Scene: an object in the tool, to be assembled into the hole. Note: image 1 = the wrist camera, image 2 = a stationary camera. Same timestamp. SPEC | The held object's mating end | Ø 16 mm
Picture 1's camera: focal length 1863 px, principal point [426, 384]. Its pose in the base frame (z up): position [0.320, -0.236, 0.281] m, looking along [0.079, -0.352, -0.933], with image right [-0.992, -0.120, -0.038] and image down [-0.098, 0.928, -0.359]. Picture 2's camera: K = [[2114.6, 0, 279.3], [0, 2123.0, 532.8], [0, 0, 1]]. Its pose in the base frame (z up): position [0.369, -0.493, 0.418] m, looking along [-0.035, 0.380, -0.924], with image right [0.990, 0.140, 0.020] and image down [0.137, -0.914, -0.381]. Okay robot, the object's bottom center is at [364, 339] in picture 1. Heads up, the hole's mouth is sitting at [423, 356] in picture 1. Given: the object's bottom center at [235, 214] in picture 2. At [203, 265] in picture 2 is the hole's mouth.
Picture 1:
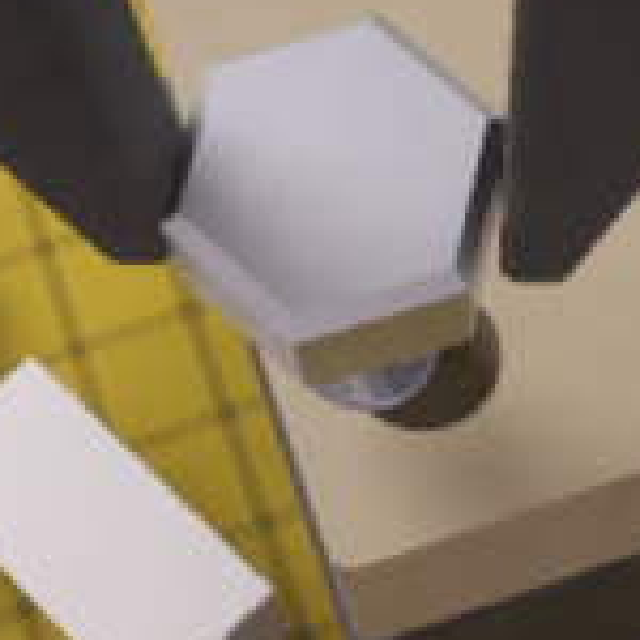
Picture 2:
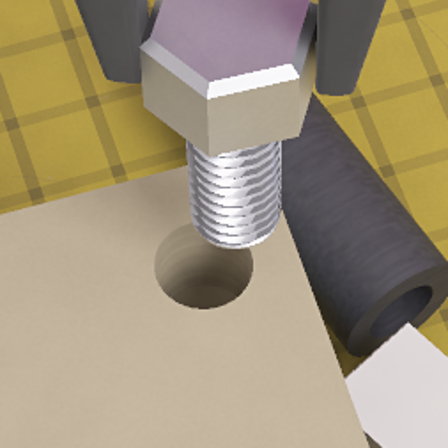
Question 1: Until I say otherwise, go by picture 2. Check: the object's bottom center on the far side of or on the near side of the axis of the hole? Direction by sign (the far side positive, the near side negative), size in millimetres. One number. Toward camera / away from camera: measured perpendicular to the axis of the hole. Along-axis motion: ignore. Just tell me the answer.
+2.8
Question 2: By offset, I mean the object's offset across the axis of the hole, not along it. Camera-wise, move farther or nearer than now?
Nearer
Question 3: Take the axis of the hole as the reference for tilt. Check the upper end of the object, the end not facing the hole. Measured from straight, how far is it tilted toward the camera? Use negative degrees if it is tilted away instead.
-6°
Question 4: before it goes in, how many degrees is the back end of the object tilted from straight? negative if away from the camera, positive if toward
-6°
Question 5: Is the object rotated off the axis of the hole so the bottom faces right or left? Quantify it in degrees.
right, 1°
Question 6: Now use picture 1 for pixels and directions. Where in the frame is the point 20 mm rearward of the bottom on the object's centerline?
[353, 278]
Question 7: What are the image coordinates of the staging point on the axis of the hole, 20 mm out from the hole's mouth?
[415, 281]
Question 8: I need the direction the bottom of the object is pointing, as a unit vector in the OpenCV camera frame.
[0.02, 0.26, 0.97]
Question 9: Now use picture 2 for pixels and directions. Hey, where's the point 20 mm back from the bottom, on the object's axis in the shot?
[233, 138]
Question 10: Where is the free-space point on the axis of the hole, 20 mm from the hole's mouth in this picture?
[202, 205]
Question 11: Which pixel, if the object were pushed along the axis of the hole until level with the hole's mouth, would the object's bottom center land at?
[235, 250]
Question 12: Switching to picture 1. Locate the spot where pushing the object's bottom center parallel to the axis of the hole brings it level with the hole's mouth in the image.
[371, 382]
